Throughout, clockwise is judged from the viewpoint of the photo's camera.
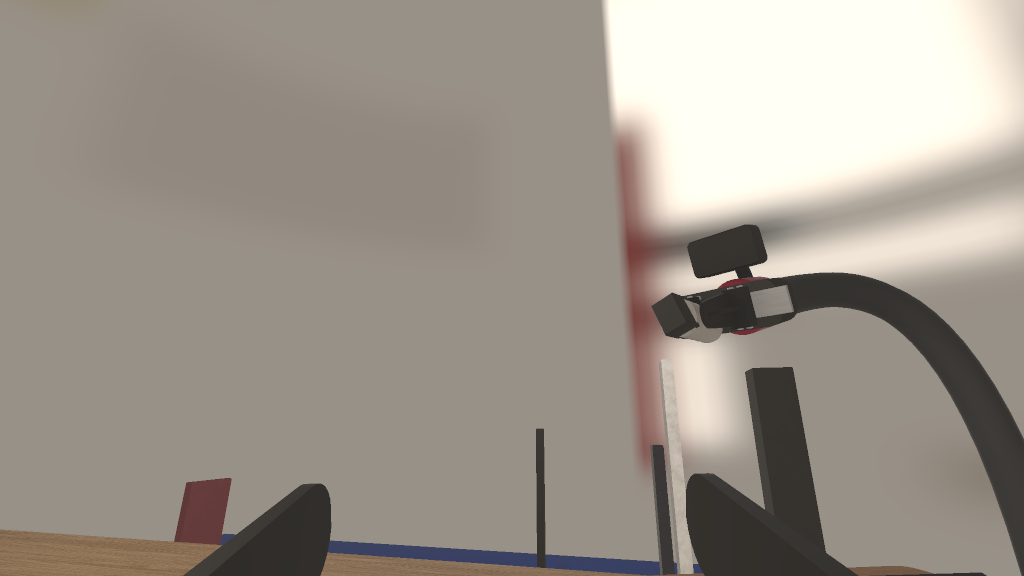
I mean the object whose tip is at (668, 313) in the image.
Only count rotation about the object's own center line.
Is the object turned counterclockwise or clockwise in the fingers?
Counterclockwise

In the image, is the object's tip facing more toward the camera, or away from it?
Toward

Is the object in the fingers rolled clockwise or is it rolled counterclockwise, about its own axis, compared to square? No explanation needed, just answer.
Counterclockwise
